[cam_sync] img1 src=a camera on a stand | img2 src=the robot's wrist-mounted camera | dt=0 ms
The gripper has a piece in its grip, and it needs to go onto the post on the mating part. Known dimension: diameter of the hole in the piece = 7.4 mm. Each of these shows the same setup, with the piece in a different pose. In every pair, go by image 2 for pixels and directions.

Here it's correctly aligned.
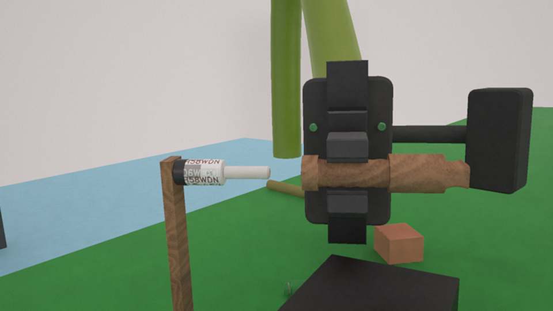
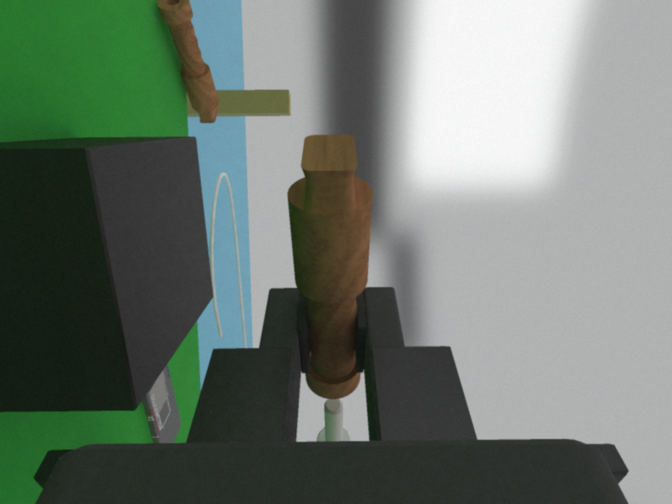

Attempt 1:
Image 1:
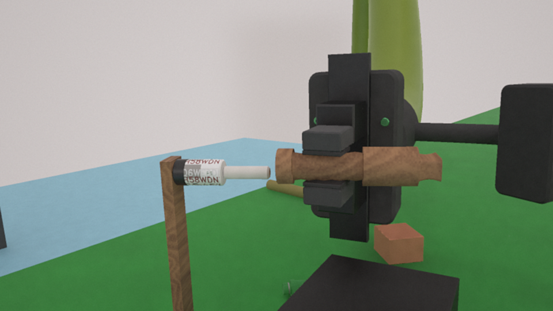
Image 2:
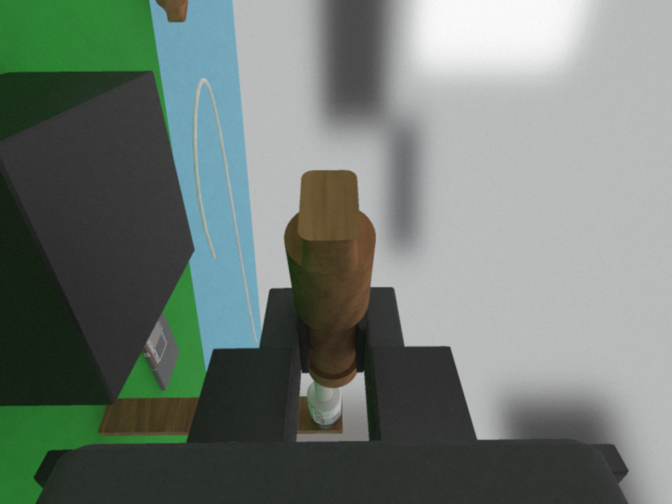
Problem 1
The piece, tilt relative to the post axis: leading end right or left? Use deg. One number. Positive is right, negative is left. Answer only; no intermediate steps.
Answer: 0
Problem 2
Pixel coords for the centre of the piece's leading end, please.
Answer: (333, 362)

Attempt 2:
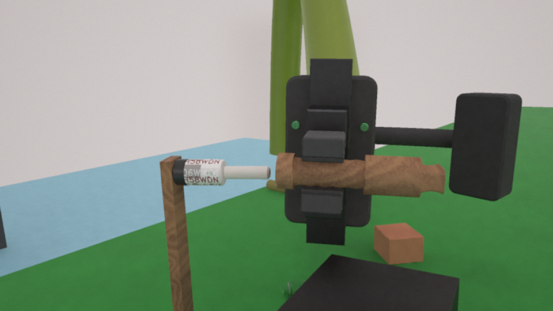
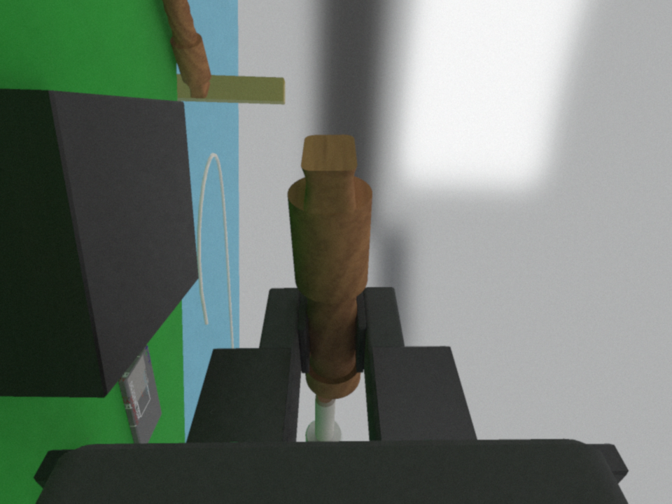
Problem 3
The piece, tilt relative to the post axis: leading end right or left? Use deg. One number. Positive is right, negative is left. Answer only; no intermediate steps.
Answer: +2
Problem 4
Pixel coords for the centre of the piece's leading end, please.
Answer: (333, 375)

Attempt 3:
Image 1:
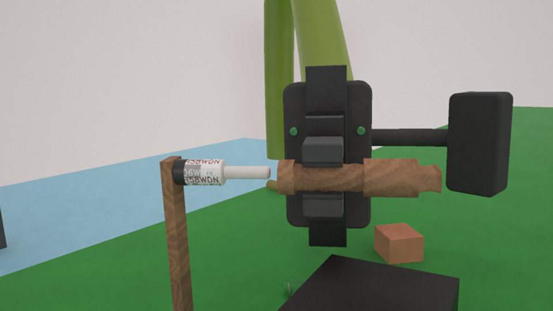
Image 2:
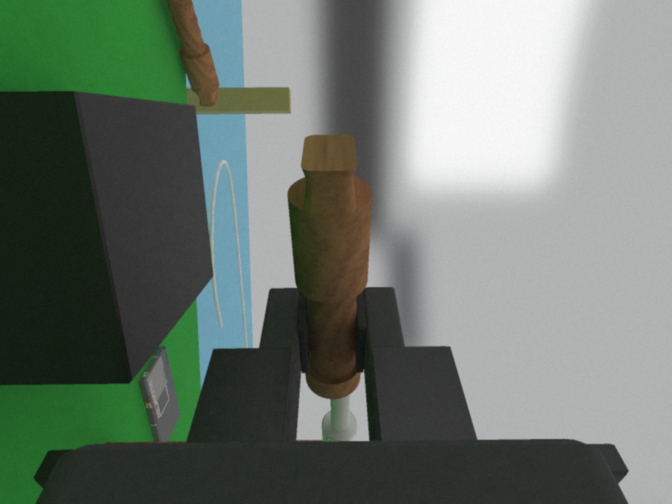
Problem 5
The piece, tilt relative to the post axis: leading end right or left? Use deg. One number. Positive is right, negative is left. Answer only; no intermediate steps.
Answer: 0
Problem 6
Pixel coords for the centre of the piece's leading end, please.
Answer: (333, 375)

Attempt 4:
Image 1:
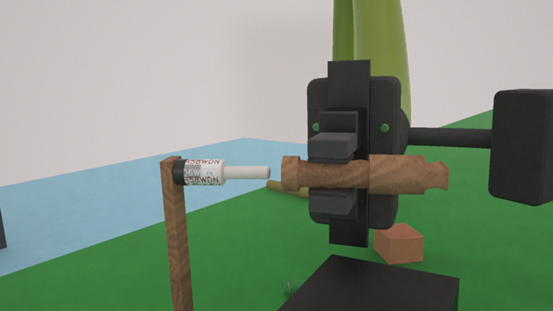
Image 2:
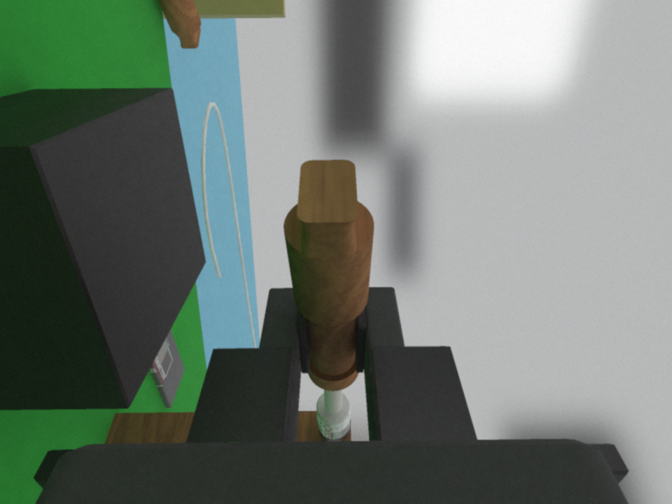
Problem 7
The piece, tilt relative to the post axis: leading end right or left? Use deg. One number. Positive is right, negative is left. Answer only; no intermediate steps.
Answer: 0
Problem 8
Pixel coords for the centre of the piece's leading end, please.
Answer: (333, 365)
